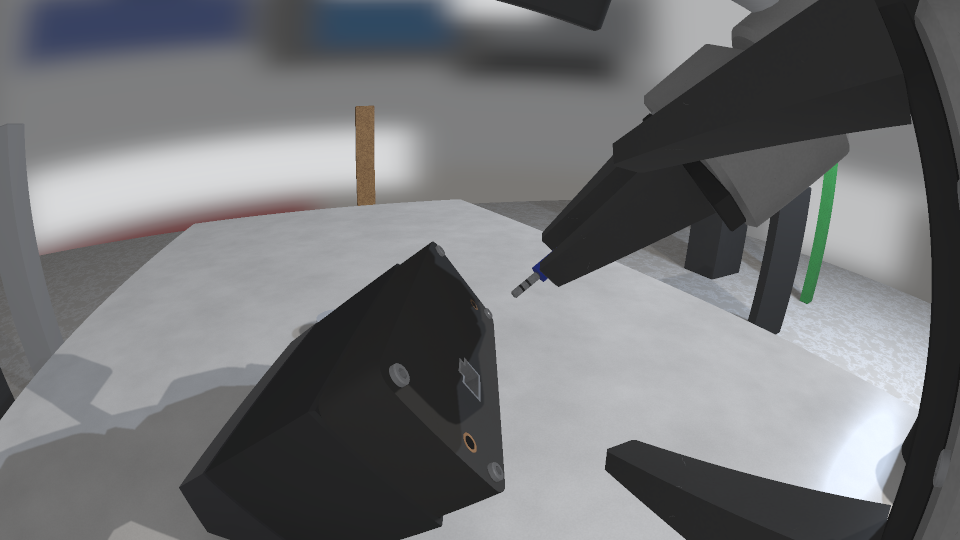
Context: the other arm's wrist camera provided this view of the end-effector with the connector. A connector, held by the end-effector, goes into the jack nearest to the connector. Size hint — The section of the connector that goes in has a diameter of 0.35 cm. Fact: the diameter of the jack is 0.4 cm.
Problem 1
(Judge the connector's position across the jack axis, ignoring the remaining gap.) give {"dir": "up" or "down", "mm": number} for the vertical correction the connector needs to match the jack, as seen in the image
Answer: {"dir": "up", "mm": 5.7}
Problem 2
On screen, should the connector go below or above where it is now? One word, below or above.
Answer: above
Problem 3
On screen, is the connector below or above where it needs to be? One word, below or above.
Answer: below
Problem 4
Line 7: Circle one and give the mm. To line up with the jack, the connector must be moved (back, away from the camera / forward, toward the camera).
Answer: Back, away from the camera, 6.1 mm
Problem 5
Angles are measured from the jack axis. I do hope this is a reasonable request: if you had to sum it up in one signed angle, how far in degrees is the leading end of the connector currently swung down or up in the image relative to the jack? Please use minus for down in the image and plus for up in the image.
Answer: -6°
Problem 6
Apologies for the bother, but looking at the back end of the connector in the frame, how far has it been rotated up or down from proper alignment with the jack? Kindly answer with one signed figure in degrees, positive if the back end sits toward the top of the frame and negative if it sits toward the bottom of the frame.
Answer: +6°
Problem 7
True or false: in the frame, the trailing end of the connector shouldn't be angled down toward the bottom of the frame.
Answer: False
